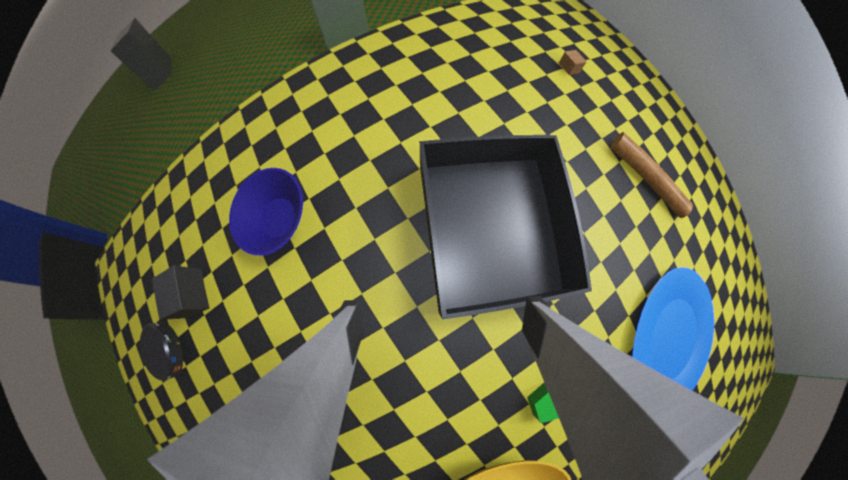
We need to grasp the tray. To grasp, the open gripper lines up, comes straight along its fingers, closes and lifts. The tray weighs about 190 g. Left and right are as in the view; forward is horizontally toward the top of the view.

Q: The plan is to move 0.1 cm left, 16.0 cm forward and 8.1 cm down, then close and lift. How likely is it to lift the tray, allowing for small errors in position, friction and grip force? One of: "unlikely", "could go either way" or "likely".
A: unlikely

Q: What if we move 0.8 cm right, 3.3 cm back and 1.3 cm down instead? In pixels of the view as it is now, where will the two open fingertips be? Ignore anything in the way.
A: [383, 375] and [527, 368]

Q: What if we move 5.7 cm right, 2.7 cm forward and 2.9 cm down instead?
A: [470, 267] and [585, 263]

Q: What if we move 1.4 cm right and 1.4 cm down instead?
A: [393, 316] and [537, 310]

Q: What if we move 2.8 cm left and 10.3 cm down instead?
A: [356, 304] and [449, 305]
